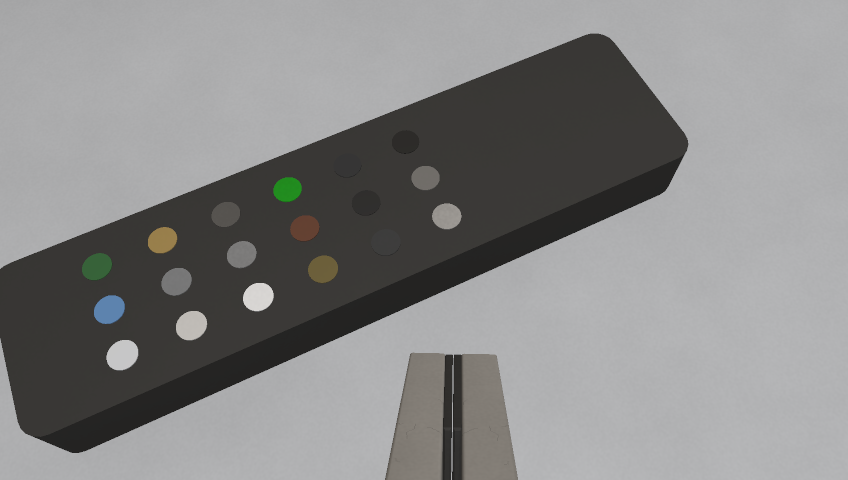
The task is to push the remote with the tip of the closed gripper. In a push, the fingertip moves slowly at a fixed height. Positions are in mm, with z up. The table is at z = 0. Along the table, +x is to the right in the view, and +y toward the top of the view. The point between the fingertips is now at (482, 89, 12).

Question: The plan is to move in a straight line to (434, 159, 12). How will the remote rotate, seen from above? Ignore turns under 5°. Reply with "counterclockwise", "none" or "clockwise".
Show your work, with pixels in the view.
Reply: The push goes from (452, 382) to (266, 128).
In the view, it goes mostly up.
The center of mass is at (355, 226). Projected to the push's height, it's at (354, 221).
The push's line passes left of the center of mass.
Pushing up, left of the center of mass, turns it clockwise.
Answer: clockwise
